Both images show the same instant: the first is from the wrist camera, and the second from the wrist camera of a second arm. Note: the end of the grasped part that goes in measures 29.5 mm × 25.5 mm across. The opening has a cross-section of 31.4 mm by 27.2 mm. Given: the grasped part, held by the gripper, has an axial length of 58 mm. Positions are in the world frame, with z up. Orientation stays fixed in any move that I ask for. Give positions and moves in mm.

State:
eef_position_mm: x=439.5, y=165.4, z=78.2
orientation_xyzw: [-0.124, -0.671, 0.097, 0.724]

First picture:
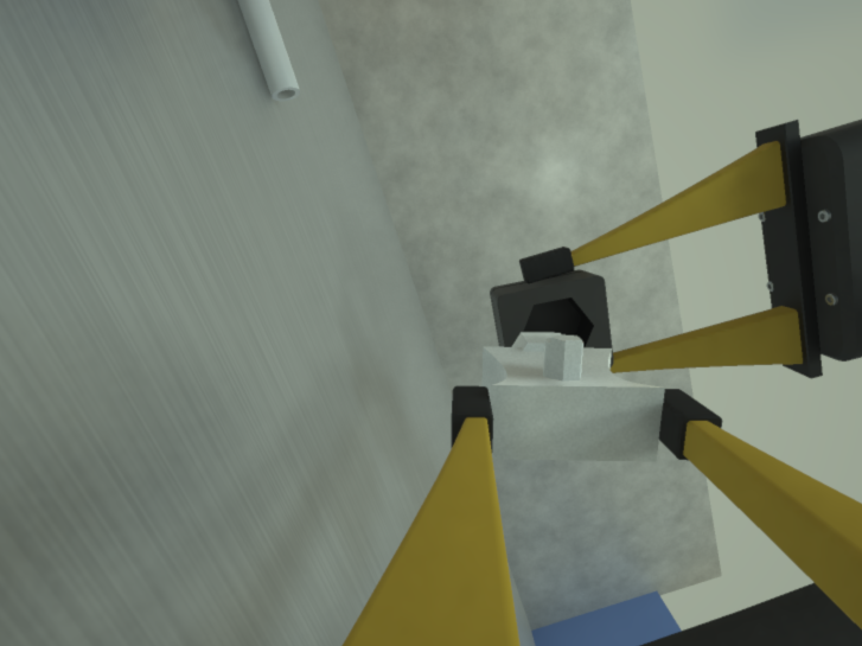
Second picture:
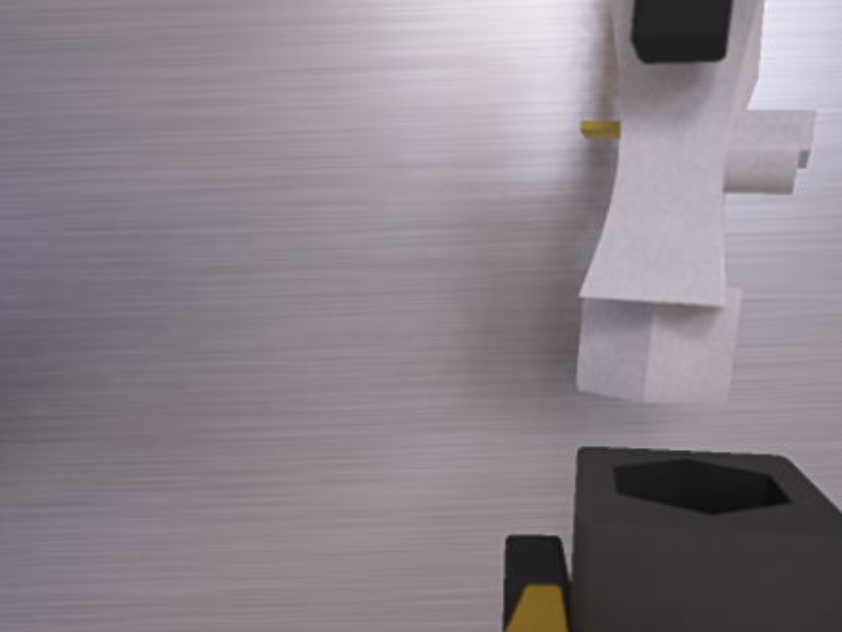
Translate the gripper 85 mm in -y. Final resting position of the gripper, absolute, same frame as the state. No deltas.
x=439.5, y=80.4, z=78.2
